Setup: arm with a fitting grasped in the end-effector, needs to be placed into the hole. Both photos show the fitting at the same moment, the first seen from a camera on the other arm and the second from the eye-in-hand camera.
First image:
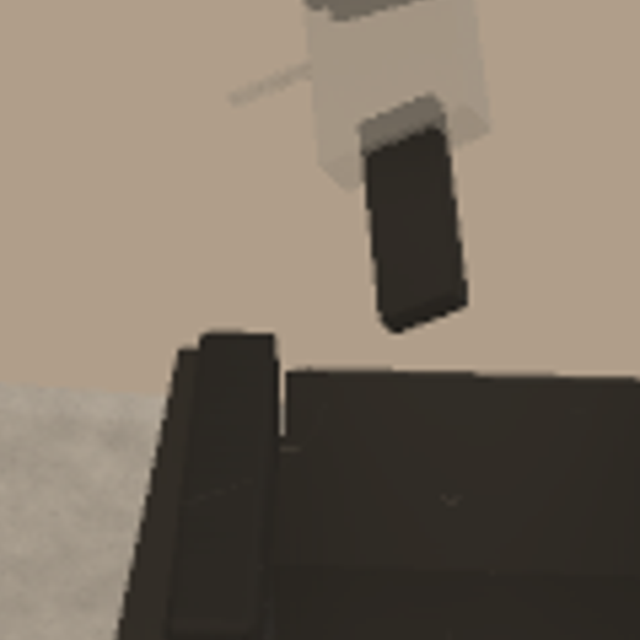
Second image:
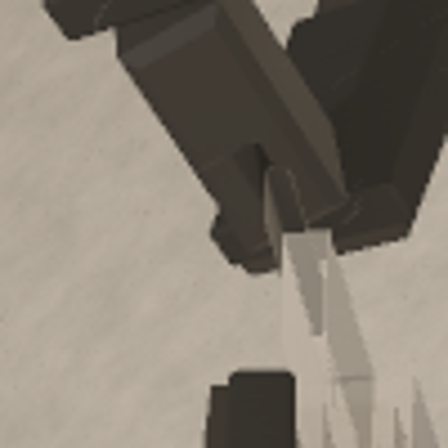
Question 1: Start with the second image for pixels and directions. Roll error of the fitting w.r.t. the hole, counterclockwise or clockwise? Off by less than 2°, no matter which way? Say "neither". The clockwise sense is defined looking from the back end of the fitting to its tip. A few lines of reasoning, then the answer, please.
Across its tip, its midline runs from (263, 194) to (289, 191)
Matched to the hole, that would run from (265, 199) to (287, 186)
So it's rolled about 29° clockwise
=> Clockwise
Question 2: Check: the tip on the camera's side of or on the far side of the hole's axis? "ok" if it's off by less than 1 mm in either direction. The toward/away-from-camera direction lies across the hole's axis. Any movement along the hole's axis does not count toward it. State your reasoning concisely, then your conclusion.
The second image: tip at (276, 193), hole at (261, 174)
The first image: tip at (424, 313), hole at (406, 402)
Let g be the gap along the axis, d the offset away from the second image's camera, and s the offset to the right in the second image
s ≈ 1.1 mm
In the second image it looks 2.0 mm out along the axis: 0.5 g + 0.87 d = 2.0
In the first image it looks 6.4 mm out along the axis: 0.82 g - 0.23 d + 0.53 s = 6.4
Solving: g = 6.7 mm, d = -1.5 mm
=> Camera's side
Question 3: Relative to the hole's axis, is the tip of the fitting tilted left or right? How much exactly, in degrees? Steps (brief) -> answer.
Tip at (276, 193)
30 mm back along its center line: (337, 394)
If it were straight, that would be at (304, 369)
The difference has a component of 29.2 px right
At about 11.68 px/mm, that's 29.2 / 11.68 = 2.5 mm
Its back end leans asin(2.5 / 30) = 5° that way, so its tip points left
=> Left, 5°
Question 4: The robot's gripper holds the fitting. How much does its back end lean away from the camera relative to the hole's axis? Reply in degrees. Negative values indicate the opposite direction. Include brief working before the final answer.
If it were straight, the fitting would be seen about 30° from end-on
It's seen about 37° from end-on
Its back end leans 37 - 30 = 7° away from the camera, so its tip points towards the camera
=> 7
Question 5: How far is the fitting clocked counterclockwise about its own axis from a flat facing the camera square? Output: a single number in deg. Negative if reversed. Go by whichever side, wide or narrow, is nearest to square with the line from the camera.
-14
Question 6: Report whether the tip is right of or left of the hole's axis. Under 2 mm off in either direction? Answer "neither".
neither
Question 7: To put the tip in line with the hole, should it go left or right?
Left
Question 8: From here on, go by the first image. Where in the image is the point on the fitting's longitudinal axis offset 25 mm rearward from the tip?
(392, 42)
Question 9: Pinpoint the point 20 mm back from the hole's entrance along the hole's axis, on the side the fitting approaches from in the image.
(417, 181)
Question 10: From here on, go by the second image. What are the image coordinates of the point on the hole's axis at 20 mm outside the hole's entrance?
(278, 283)
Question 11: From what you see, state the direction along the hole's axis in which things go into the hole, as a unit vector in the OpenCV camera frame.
[-0.06, -0.62, 0.78]
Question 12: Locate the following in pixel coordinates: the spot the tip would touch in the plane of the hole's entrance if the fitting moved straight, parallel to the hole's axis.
(270, 158)
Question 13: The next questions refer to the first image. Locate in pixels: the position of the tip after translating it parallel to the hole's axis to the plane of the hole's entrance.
(420, 389)
